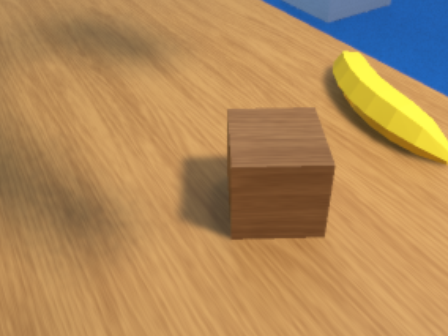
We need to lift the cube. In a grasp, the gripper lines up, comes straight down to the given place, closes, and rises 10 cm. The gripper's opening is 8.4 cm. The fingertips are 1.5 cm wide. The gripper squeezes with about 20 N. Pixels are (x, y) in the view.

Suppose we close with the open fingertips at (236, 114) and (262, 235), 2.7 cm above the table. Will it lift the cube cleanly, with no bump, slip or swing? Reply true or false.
true
